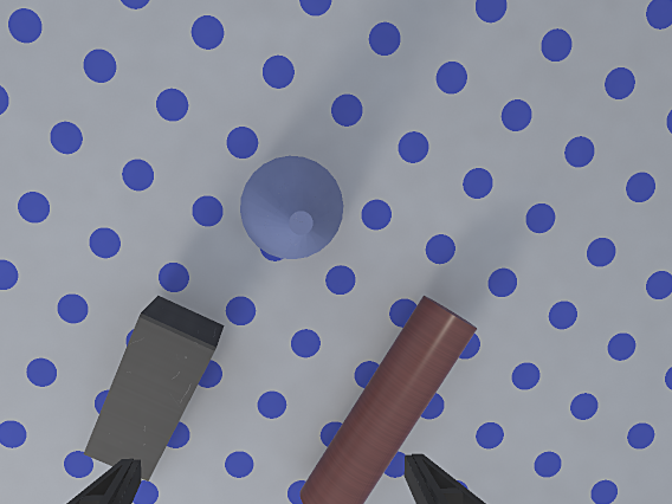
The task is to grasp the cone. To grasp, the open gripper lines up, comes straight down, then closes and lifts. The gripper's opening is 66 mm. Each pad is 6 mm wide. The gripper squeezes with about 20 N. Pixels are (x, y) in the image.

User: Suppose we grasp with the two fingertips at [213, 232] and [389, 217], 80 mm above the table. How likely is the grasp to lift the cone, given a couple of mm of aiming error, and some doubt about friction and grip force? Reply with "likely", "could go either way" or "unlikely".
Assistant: likely
